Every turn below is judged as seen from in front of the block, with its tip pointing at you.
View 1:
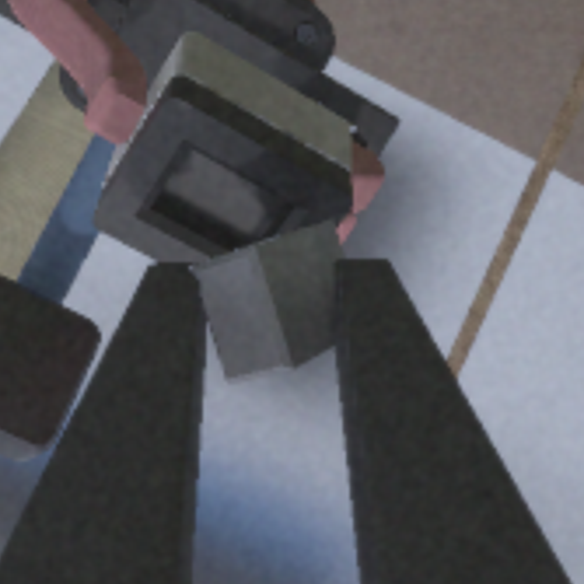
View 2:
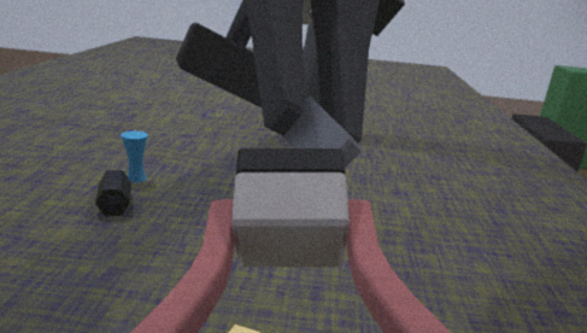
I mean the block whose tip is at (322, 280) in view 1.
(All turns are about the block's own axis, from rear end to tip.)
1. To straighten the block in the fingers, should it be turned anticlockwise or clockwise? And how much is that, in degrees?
anticlockwise, 18.5 deg
